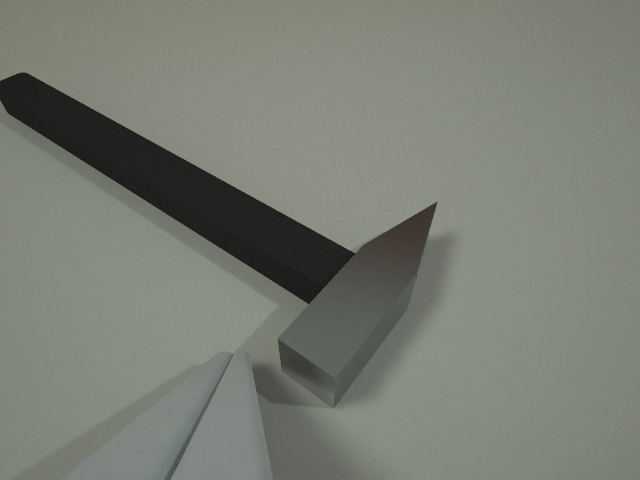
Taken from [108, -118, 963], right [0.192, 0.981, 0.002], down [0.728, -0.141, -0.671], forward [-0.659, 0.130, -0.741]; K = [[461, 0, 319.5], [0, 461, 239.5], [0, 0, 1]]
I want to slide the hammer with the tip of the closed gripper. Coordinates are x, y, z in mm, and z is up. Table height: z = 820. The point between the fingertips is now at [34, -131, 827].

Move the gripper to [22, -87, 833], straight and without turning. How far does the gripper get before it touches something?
About 10 mm

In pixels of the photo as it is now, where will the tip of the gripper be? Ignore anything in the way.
[361, 300]
